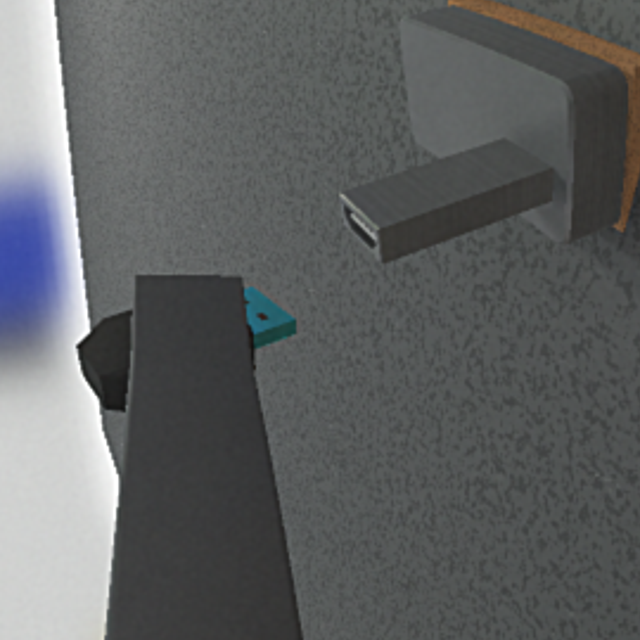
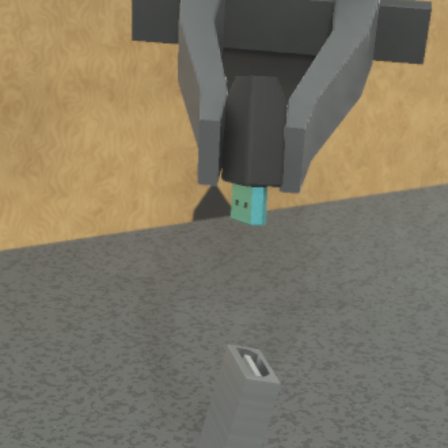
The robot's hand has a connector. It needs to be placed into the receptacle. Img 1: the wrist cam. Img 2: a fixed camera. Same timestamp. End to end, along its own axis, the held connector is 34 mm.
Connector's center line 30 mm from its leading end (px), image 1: [112, 369]
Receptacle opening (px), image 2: [253, 362]
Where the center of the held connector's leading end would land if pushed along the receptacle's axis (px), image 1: [408, 263]
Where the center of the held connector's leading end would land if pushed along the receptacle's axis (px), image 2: [220, 323]
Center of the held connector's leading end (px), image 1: [275, 313]
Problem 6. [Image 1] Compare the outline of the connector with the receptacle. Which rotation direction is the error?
Counterclockwise
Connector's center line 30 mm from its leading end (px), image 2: [255, 92]
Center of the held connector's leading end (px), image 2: [249, 222]
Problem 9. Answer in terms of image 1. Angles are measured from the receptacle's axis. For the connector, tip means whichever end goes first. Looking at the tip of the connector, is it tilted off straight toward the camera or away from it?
Away
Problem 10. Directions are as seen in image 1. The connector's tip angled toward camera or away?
away
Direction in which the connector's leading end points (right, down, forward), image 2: [-0.04, 0.99, 0.15]
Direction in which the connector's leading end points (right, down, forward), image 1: [0.91, -0.30, 0.27]
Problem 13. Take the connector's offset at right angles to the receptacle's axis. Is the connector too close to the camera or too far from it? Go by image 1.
Too close
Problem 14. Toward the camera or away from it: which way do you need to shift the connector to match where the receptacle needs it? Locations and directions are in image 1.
Away
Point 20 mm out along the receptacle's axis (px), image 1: [270, 259]
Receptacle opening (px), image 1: [359, 227]
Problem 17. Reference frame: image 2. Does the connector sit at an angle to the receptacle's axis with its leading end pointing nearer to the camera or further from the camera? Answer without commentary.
Nearer
